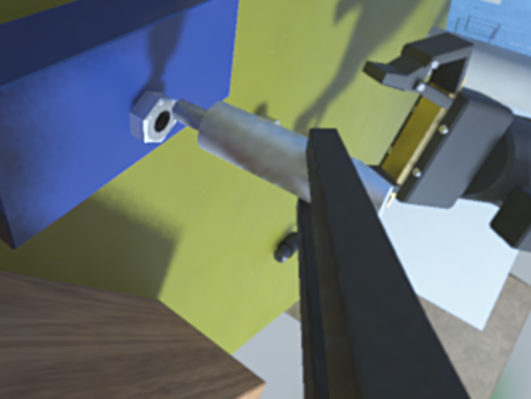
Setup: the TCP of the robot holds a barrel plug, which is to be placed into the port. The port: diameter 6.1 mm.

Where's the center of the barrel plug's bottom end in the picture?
[176, 107]
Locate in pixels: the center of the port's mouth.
[162, 121]
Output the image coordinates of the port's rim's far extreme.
[168, 124]
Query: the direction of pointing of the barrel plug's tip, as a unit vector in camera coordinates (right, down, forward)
[-0.82, -0.36, 0.45]
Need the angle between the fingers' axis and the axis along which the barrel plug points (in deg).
55 deg
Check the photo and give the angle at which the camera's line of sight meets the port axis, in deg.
58 deg
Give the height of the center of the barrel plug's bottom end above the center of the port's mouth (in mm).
2.7 mm
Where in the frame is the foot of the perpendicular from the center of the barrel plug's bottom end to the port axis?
[170, 125]
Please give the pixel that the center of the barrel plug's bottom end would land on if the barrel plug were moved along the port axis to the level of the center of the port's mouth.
[168, 103]
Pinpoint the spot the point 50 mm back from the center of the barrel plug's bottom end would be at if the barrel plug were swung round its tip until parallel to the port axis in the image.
[378, 209]
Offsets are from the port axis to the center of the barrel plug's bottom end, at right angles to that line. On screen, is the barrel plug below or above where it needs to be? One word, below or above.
above
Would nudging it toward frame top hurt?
Yes
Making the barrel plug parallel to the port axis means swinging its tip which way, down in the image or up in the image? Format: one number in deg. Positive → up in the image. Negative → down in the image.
1
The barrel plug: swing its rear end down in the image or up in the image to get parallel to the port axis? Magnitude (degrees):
down, 1 deg
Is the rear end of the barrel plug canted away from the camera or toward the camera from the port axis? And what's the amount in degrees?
toward, 1 deg
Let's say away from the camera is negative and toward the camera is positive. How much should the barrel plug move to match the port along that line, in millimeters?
-1.3 mm
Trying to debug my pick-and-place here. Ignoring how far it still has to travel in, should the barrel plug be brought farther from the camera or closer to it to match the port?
Farther
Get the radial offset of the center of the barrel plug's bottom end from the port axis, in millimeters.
4.7 mm
